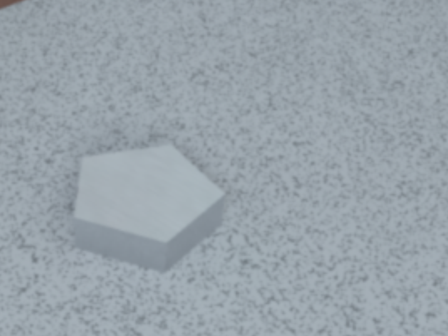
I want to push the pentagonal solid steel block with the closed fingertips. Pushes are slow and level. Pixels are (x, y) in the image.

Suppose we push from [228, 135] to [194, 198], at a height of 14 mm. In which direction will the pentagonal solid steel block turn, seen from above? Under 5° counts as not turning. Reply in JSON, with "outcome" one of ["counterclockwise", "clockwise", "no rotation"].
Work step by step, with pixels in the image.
In the image, it goes mostly down.
The center of mass is at [143, 204]. Projected to the push's height, it's at [143, 198].
The push's line passes right of the center of mass.
Pushing down, right of the center of mass, turns it clockwise.
Answer: {"outcome": "clockwise"}
